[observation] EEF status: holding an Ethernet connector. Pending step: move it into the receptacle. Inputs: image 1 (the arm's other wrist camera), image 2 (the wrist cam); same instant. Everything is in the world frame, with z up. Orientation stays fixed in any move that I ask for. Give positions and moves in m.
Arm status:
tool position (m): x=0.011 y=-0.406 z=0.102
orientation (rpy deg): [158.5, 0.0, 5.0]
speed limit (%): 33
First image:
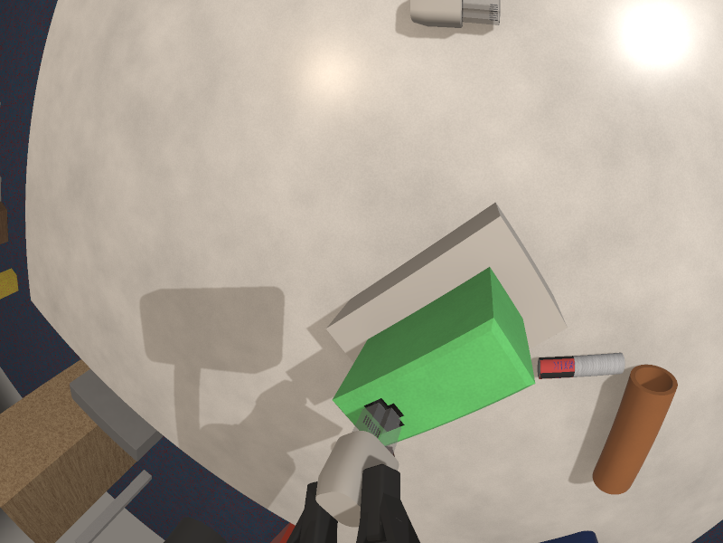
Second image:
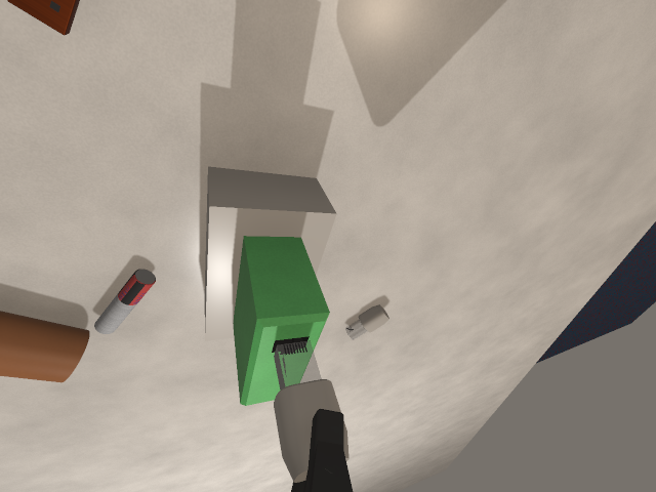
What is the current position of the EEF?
x=0.011 y=-0.406 z=0.102
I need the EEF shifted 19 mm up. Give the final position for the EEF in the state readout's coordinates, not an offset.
x=0.011 y=-0.406 z=0.121
